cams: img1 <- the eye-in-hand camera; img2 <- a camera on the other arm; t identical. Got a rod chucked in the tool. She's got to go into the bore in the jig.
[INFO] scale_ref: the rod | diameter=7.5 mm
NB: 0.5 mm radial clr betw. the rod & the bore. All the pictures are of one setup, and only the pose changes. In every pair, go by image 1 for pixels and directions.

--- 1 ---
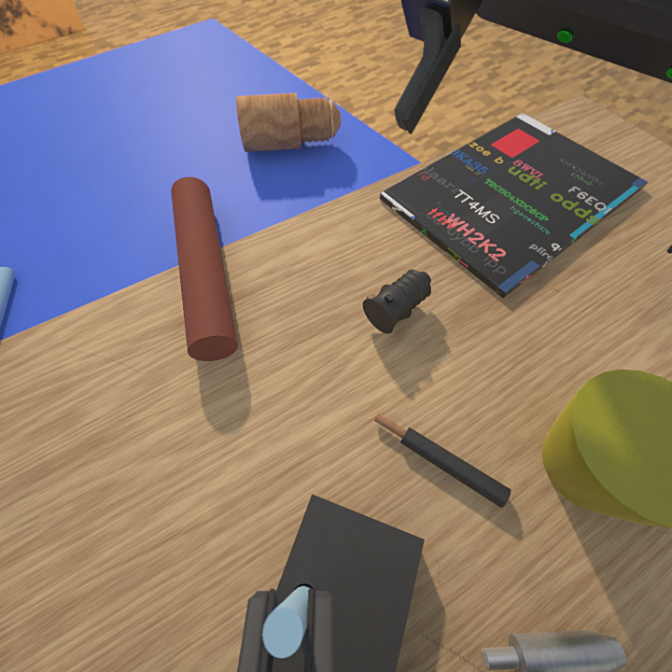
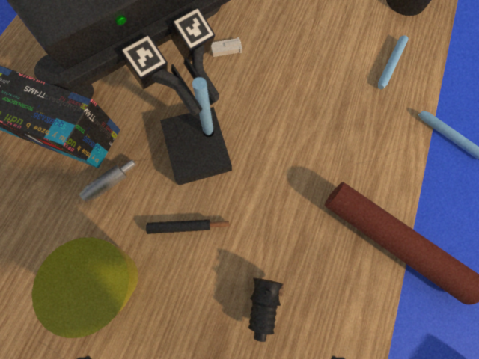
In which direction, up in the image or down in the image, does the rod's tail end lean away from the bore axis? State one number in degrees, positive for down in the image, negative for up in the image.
0

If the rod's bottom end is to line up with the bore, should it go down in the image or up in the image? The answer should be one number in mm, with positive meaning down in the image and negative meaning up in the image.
+0.1

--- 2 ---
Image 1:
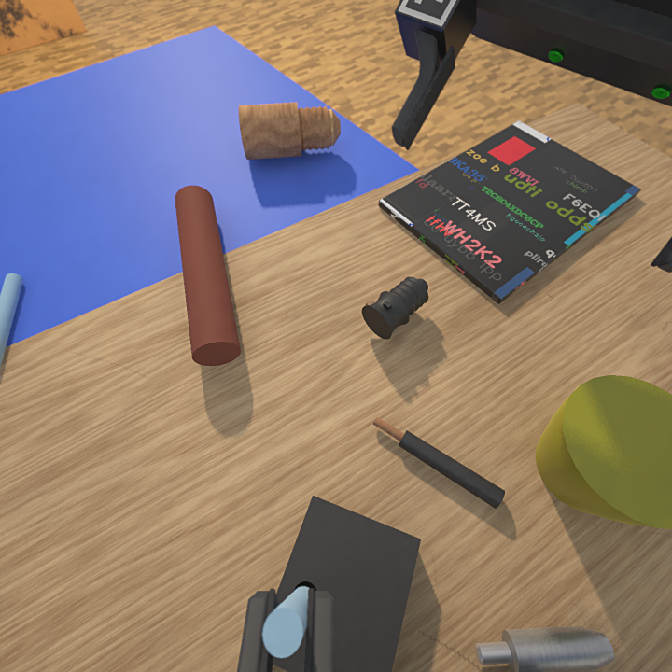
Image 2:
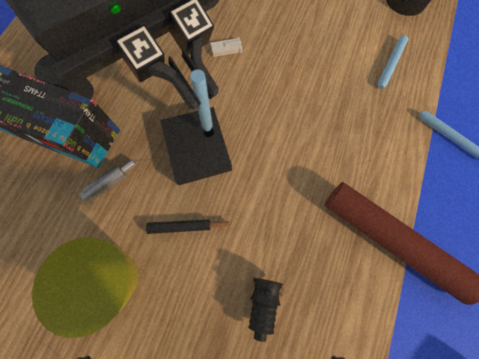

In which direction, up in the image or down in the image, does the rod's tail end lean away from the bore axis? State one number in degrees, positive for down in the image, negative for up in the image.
0

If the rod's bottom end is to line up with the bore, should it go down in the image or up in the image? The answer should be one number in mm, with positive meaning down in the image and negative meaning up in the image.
-0.2

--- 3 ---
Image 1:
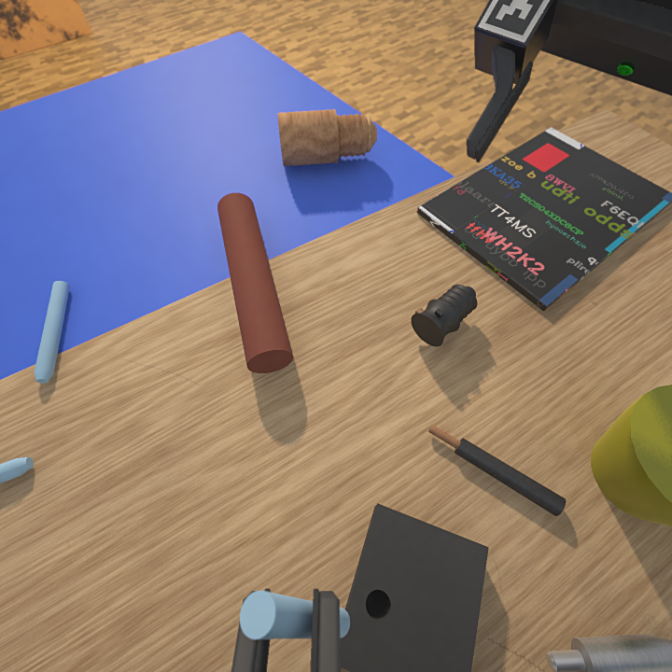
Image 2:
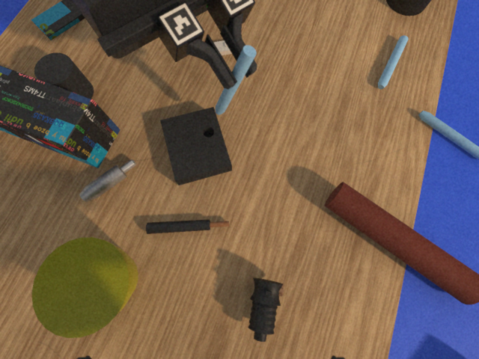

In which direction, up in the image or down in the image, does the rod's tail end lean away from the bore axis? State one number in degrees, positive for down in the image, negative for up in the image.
-8

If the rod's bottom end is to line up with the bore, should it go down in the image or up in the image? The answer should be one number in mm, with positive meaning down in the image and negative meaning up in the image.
-3.4

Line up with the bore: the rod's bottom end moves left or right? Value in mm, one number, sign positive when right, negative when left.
+12.3

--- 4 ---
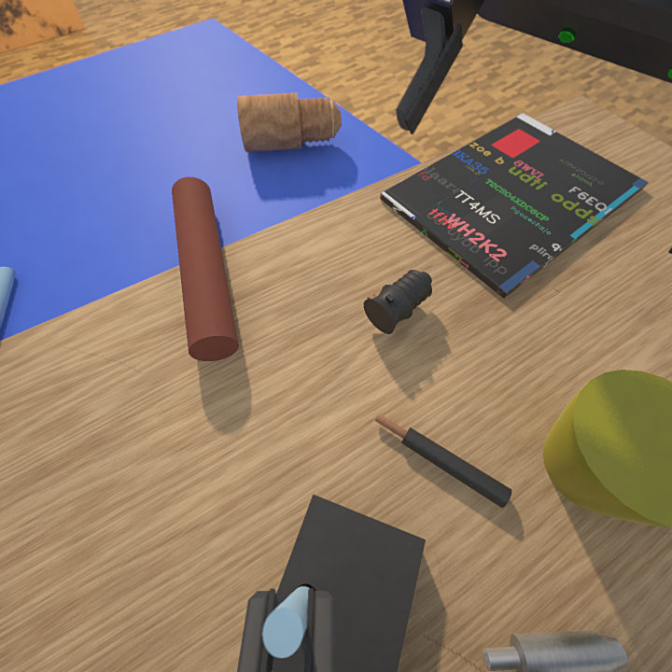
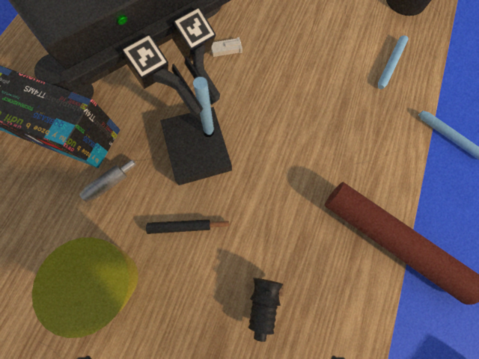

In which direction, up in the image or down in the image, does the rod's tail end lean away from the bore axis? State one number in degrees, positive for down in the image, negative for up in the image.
0

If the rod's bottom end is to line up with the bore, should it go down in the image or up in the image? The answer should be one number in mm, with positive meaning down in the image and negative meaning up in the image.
+0.1

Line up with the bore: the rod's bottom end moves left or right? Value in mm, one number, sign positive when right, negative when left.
+0.4
